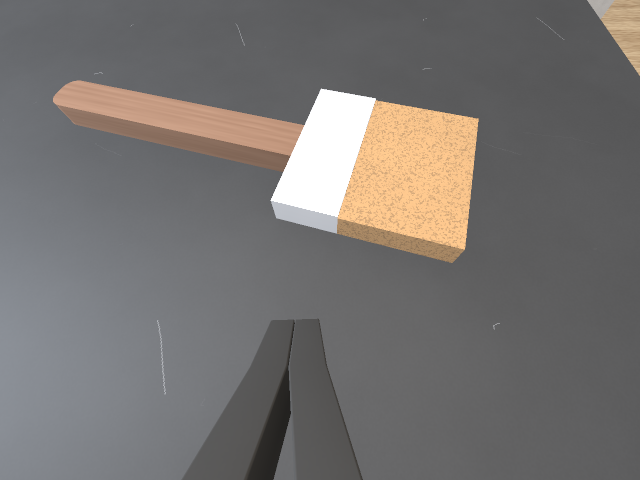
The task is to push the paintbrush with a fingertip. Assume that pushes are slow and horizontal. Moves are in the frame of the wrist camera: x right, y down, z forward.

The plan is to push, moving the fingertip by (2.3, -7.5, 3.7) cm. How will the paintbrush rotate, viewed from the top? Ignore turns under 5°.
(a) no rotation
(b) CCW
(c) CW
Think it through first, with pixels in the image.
The push goes from (296, 339) to (356, 138).
In the image, it goes mostly up.
The center of mass is at (301, 150).
The push's line passes right of the center of mass.
Pushing up, right of the center of mass, turns it counterclockwise.
Answer: b
